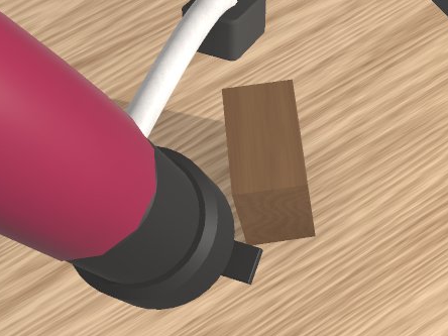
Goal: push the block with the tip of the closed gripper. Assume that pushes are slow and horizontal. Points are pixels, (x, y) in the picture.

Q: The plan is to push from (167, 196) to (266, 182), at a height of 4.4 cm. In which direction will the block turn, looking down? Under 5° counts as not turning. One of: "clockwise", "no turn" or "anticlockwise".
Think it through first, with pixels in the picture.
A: In the picture, it goes mostly right.
The center of mass is at (269, 164). Projected to the push's height, it's at (268, 157).
The push's line passes below the center of mass.
Pushing right, below the center of mass, turns it counterclockwise.
Answer: anticlockwise
